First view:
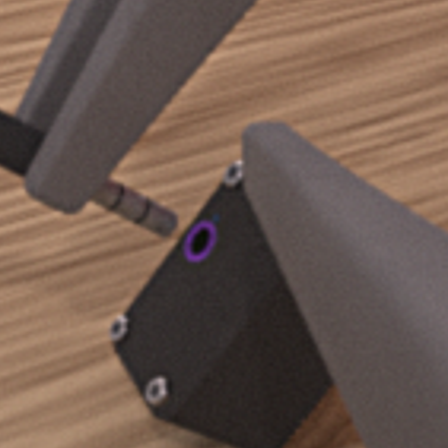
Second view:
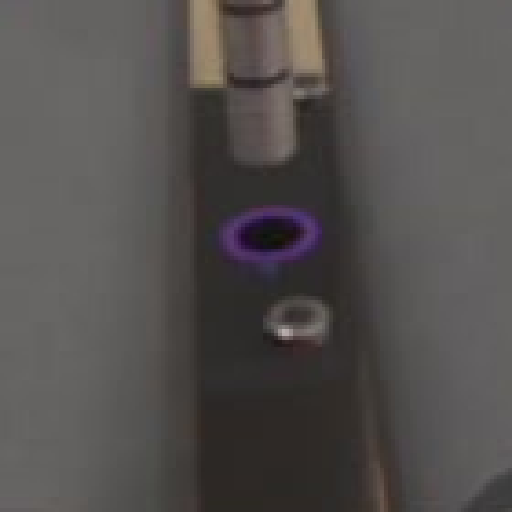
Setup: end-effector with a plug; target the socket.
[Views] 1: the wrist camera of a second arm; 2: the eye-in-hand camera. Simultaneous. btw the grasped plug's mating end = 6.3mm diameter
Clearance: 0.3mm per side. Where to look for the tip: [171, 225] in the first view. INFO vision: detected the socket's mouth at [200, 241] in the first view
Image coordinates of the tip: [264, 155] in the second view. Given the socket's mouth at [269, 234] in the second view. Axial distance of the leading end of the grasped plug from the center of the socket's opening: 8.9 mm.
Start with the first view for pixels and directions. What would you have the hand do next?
It's lined up and straight, so push it straight in.
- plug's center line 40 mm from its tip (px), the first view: [24, 150]
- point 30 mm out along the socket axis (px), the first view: [97, 188]
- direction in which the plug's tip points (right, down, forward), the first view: [0.73, 0.39, 0.57]
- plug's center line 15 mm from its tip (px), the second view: [253, 16]
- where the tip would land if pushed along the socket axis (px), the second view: [270, 234]
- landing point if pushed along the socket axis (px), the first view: [200, 240]
